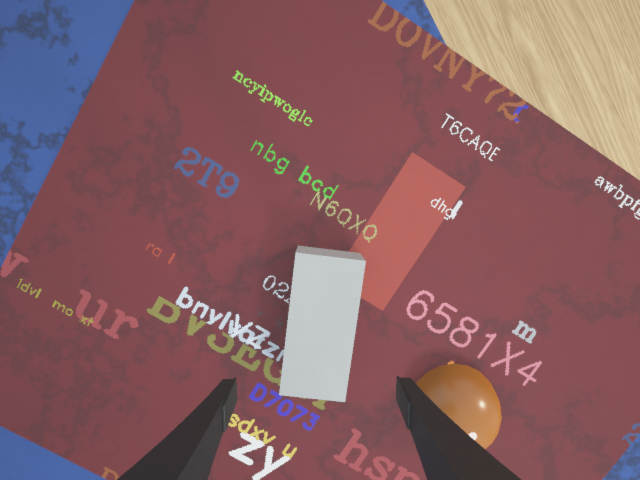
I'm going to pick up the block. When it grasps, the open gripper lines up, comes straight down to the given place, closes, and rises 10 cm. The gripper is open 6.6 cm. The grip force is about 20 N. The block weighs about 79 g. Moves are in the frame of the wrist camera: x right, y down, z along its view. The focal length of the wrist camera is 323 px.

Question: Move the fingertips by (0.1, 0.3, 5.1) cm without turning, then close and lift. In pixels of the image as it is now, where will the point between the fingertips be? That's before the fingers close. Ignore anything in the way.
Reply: (318, 353)

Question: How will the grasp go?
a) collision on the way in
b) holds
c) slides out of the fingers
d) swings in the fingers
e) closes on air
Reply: e
